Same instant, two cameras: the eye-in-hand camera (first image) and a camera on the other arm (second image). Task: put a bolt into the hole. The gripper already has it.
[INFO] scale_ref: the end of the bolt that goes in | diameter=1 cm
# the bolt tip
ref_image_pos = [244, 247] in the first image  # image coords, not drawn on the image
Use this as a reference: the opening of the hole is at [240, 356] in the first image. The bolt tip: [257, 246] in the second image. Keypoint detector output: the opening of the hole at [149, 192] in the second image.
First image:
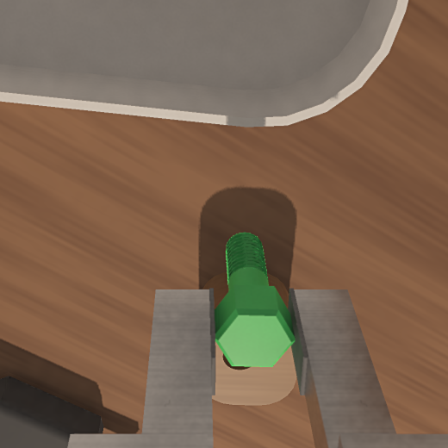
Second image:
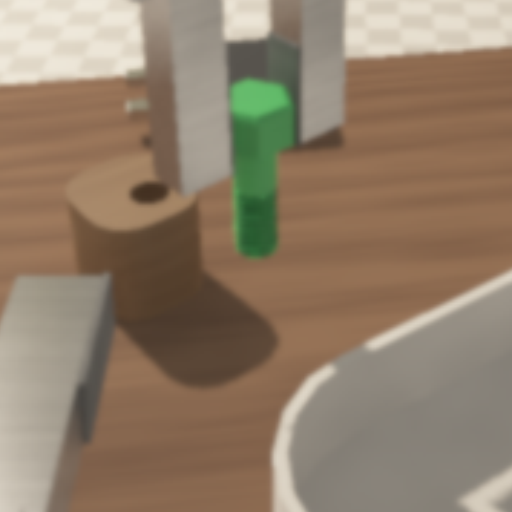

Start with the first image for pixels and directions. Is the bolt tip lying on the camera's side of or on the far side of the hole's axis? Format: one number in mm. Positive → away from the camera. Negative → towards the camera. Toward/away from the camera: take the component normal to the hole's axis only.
-42.9
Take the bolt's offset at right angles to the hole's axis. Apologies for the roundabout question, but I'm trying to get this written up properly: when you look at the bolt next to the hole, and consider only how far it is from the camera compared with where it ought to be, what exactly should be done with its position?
Move it farther from the camera
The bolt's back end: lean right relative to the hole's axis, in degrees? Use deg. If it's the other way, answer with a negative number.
0
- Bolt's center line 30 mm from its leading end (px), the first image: [251, 316]
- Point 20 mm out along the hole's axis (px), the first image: [244, 404]
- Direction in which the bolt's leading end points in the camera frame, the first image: [0.00, -0.45, 0.89]
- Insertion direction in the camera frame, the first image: [0.00, -0.45, 0.89]
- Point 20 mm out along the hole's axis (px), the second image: [143, 125]
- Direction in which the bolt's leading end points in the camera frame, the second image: [0.01, 0.85, 0.52]
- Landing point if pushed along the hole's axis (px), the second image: [257, 272]
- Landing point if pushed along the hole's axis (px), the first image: [242, 233]
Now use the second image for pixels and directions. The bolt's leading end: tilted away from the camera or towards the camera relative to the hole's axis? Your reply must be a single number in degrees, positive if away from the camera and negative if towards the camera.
0
